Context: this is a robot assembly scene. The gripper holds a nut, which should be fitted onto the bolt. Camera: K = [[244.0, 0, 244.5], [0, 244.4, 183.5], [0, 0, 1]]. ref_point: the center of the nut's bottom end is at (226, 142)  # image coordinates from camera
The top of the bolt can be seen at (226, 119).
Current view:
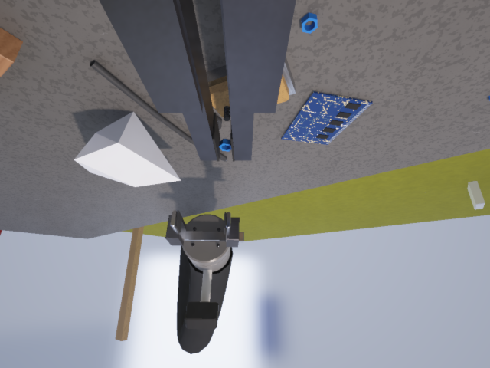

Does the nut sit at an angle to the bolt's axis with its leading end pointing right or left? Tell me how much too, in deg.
Right, 3 deg

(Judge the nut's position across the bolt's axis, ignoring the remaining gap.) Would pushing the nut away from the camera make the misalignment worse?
No

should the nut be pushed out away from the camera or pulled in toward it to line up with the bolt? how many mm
pushed out away from the camera, 3.6 mm

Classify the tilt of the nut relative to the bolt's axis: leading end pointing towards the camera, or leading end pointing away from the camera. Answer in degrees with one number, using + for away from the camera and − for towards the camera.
6
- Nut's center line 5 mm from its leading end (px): (226, 147)
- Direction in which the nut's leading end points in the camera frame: [0.04, -0.89, 0.46]
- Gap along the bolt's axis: 0.0242 m
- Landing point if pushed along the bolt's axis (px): (227, 116)
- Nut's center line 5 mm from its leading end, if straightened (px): (226, 147)
